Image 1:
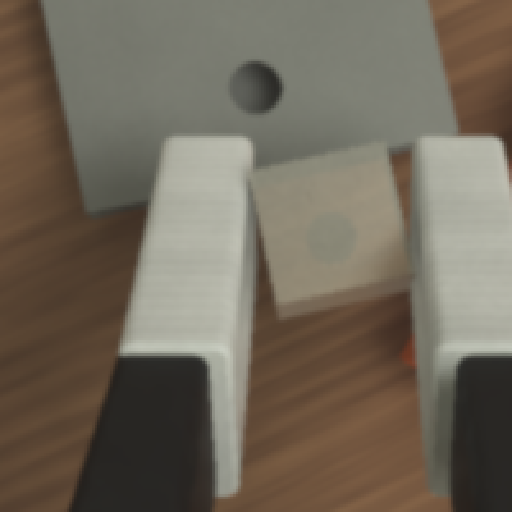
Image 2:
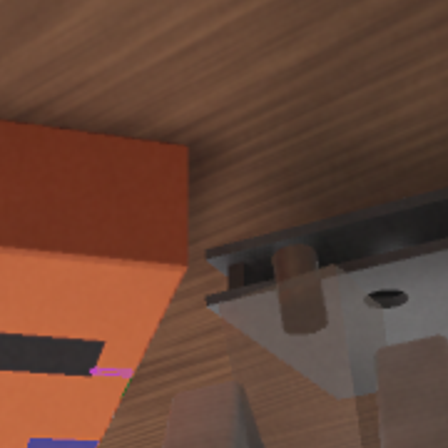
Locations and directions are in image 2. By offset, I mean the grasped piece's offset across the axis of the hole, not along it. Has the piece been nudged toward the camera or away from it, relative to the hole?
Toward it
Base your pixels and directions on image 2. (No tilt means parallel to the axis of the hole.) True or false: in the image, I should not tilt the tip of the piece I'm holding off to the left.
True
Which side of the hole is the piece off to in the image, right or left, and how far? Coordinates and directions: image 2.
Left, 13.3 mm
